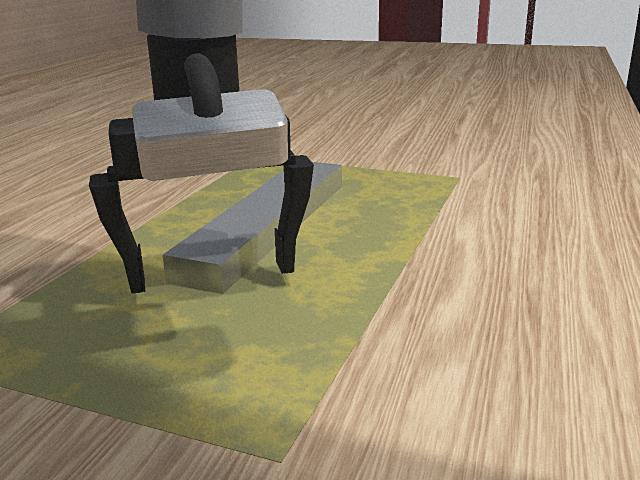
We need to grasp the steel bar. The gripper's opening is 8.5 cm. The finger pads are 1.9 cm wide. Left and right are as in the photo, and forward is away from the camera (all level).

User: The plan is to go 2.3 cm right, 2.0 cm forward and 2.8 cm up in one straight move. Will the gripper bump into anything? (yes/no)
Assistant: no
